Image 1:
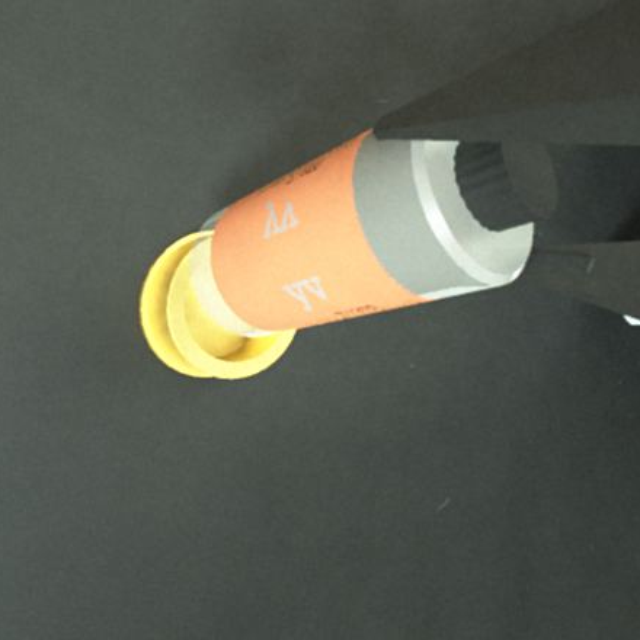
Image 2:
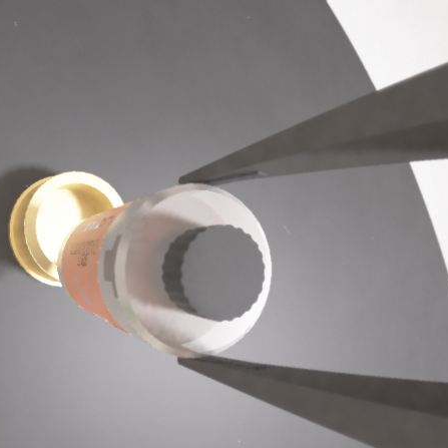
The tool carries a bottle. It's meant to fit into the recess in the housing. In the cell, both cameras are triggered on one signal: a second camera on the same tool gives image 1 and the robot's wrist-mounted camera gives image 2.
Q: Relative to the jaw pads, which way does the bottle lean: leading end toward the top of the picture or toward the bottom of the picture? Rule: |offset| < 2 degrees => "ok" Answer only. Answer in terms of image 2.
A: up

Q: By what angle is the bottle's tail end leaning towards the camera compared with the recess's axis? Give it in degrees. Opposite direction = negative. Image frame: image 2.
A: +11

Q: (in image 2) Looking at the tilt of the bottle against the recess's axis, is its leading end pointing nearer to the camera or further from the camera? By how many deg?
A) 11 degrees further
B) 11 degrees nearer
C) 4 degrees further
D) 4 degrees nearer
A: A

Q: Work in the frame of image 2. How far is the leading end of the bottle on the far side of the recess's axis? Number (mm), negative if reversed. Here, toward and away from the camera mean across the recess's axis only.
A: -3.9

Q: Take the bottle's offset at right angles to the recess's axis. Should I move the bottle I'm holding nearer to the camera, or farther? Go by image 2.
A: I should move it farther.

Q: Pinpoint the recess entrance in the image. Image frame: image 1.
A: (240, 302)

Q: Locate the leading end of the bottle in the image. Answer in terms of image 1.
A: (248, 270)

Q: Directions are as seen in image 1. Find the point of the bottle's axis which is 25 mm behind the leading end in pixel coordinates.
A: (290, 254)

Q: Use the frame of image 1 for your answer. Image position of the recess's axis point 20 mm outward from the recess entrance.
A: (264, 303)

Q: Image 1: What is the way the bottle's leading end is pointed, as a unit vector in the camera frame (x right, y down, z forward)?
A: [-0.69, 0.29, 0.66]

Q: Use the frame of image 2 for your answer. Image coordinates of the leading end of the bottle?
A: (105, 264)

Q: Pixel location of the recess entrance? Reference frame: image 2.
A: (79, 227)

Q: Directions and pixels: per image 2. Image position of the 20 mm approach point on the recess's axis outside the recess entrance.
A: (94, 224)

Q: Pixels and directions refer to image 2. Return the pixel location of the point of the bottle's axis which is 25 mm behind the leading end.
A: (121, 265)

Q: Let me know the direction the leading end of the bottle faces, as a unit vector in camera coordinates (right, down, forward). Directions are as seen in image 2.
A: [-0.28, -0.04, 0.96]

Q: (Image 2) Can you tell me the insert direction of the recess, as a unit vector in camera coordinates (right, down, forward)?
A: [-0.45, -0.02, 0.89]

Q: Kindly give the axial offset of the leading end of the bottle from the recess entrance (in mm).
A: 37.2 mm

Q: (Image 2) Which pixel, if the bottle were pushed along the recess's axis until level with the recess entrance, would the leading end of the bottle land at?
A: (76, 264)

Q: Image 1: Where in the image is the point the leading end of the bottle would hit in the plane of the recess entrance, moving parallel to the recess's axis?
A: (205, 273)

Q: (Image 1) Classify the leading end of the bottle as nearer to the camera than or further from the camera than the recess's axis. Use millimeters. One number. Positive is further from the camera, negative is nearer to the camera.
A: -16.1
